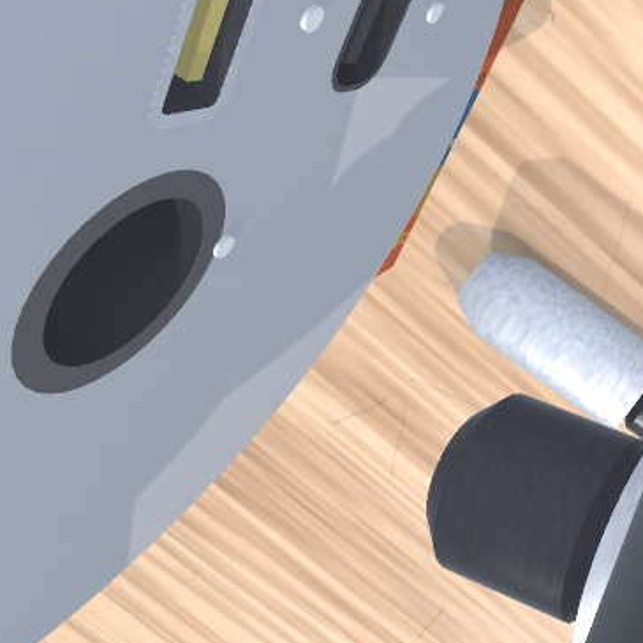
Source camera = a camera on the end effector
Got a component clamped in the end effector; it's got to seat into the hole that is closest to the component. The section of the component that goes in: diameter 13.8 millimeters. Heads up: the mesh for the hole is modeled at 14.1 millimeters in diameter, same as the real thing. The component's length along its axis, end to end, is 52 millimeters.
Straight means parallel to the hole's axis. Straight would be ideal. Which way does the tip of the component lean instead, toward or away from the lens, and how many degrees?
Away from the lens, 21°
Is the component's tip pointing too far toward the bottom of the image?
Yes
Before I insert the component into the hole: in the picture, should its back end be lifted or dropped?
Dropped
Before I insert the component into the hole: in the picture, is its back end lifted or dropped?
Lifted
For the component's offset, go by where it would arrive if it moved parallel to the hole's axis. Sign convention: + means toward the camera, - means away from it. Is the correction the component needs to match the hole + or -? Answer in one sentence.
The correction is +.
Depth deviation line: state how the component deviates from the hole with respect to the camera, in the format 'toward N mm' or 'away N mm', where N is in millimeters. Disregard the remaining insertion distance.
away 1 mm
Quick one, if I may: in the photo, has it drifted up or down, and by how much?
Up, 1 mm
